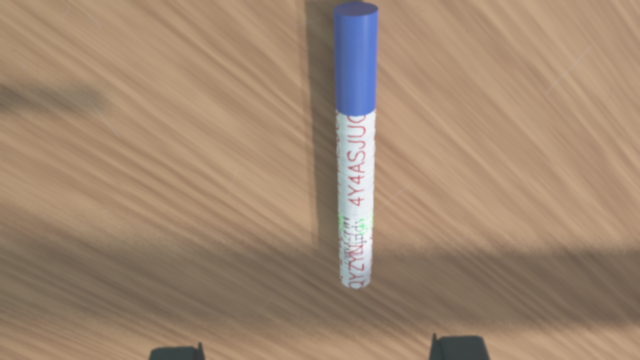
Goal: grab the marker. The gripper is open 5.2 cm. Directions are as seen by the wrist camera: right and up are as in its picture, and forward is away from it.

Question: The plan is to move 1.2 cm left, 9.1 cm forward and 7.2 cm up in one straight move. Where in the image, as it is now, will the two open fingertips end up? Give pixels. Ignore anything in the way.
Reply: [224, 102] and [352, 98]

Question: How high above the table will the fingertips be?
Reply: 0.6 cm

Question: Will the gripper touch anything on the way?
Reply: Yes.
